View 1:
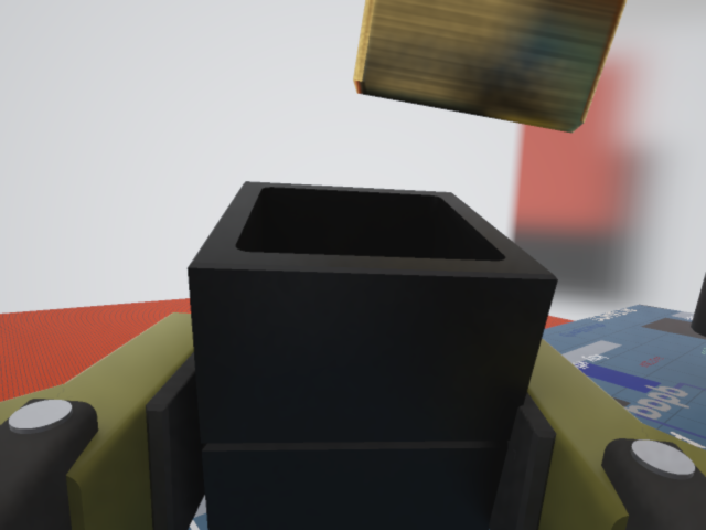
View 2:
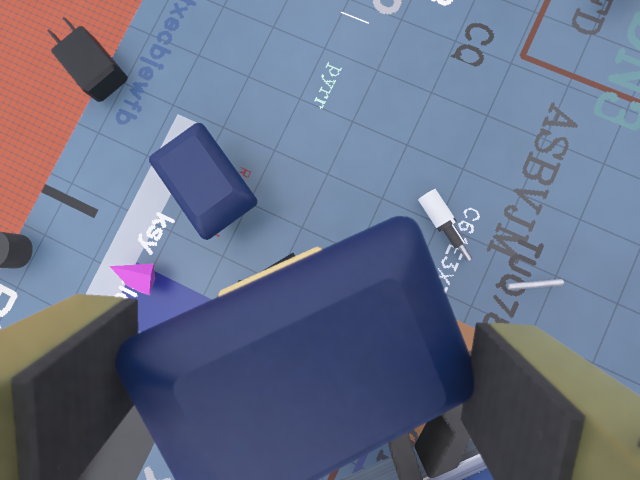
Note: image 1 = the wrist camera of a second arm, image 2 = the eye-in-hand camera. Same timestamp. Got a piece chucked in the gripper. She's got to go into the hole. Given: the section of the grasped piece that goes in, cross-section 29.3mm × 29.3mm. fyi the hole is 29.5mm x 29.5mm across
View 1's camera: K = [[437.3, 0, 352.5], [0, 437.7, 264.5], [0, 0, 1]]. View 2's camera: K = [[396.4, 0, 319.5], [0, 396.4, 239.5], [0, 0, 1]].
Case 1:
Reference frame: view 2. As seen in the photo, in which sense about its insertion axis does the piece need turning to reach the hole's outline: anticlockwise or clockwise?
anticlockwise
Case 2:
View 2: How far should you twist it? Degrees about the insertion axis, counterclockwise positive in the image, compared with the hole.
+8
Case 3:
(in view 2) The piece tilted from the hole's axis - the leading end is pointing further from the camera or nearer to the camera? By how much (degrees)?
3 degrees further
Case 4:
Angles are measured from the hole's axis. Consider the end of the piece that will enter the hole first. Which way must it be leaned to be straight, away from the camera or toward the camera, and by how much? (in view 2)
Toward the camera, 3°
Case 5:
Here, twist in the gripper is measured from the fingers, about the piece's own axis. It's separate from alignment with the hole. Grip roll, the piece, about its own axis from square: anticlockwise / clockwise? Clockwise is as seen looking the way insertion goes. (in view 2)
Anticlockwise
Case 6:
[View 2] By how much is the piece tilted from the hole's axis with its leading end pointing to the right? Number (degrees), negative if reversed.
-5
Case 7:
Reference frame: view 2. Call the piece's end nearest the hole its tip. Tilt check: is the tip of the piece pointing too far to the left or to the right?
left
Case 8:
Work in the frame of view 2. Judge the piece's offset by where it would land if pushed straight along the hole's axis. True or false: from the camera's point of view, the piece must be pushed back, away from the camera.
True
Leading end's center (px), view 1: [449, 109]
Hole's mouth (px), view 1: [362, 216]
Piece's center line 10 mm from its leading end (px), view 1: [466, 37]
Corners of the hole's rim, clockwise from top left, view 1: [262, 186], [438, 195], [511, 261], [232, 251]
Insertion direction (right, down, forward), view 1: [-0.07, 0.92, 0.38]
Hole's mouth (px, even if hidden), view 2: [274, 358]
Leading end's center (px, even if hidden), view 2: [292, 317]
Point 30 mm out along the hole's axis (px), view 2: [270, 416]
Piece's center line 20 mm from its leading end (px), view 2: [301, 343]
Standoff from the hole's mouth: 13.8 mm
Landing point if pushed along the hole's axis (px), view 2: [291, 301]
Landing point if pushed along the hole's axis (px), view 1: [435, 198]
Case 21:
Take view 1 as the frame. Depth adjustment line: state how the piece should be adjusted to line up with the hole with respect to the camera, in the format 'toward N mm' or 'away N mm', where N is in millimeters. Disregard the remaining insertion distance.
toward 15.2 mm
